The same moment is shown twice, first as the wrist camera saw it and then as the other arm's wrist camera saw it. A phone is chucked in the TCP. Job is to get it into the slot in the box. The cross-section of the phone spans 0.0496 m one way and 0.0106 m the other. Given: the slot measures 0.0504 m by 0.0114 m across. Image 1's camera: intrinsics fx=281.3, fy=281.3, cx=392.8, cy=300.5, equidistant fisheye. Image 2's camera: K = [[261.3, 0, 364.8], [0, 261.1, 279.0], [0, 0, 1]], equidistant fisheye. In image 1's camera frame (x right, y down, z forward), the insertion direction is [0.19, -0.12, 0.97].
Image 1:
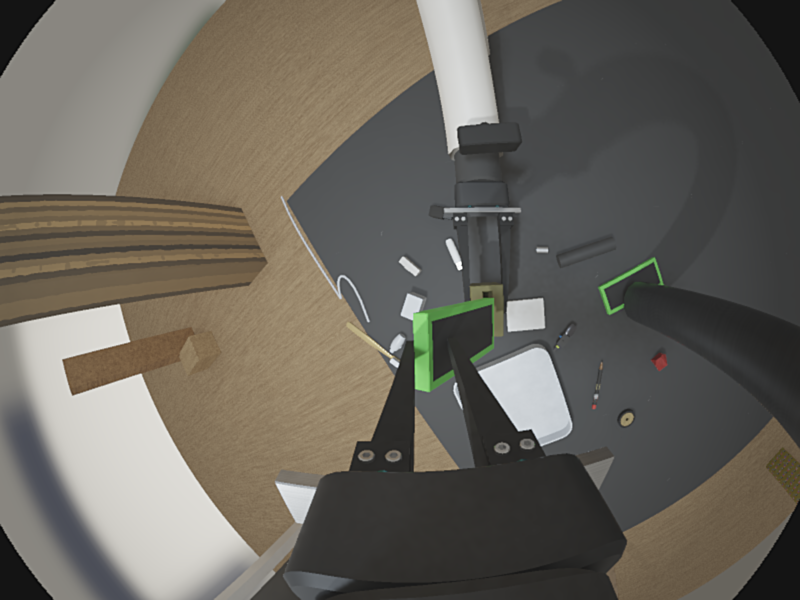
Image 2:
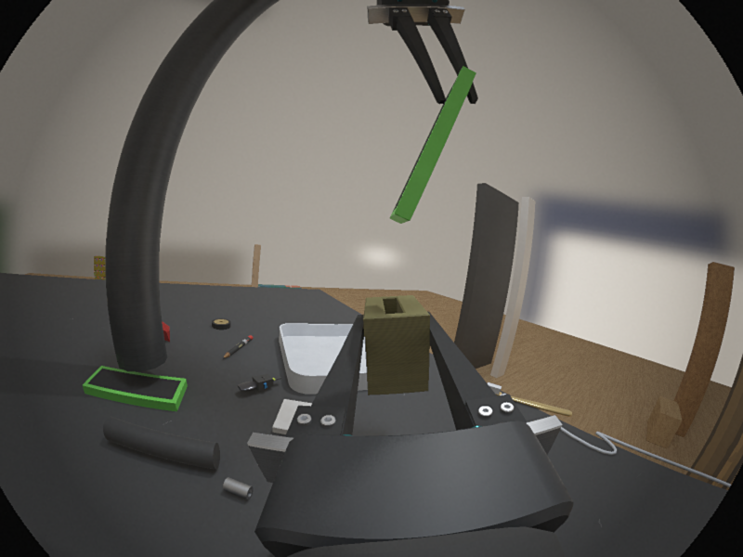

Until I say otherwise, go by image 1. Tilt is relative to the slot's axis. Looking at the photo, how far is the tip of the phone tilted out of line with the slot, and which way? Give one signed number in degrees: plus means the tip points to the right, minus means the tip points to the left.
28°

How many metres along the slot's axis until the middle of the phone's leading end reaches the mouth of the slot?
0.0588 m

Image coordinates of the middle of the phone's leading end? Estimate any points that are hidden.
(489, 323)

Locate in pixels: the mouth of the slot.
(488, 312)

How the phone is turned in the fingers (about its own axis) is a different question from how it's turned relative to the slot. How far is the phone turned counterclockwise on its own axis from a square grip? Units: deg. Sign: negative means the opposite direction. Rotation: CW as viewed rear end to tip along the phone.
-1

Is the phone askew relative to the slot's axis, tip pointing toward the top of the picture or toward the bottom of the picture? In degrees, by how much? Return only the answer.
down, 1 deg

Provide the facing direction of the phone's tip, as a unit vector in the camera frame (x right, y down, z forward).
[0.63, -0.08, 0.77]

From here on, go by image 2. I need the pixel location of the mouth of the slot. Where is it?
(391, 304)

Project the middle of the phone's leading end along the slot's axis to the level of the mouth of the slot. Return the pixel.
(401, 303)

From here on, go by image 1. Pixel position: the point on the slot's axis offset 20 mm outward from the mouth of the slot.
(490, 315)

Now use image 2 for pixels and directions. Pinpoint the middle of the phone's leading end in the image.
(398, 219)

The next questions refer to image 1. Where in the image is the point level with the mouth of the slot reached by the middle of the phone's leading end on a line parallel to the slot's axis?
(482, 313)

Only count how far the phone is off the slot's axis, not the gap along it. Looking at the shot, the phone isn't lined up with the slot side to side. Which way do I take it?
Right

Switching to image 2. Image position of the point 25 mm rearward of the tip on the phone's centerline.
(412, 188)

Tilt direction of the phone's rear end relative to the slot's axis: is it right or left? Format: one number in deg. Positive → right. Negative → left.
28

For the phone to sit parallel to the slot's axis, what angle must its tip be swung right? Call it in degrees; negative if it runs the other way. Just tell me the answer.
28
